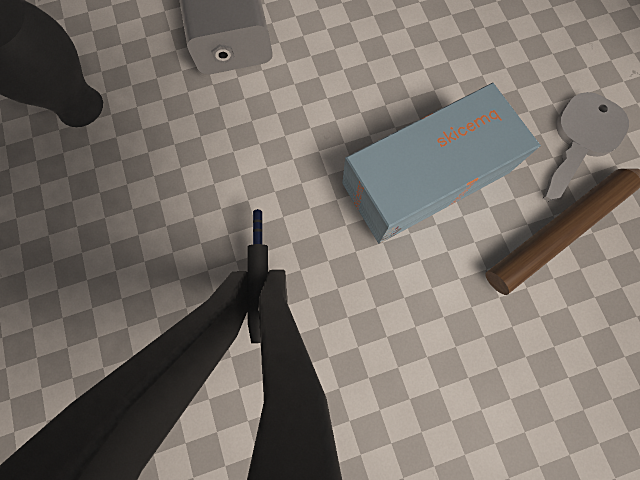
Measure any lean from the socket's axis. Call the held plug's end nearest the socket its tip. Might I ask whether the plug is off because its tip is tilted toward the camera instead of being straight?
Yes

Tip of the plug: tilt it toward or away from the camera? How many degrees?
Away, 2°

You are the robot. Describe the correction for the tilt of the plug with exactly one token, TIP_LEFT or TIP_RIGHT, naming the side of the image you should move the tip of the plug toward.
TIP_LEFT

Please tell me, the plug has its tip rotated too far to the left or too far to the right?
Too far to the right.

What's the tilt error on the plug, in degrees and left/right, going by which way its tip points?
10° right

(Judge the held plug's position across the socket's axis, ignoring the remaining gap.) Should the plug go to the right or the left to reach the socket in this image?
The left

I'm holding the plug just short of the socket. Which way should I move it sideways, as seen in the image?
Left.

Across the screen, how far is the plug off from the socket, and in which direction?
1.5 mm to the right

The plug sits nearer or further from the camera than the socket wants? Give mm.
Nearer, 5.5 mm.
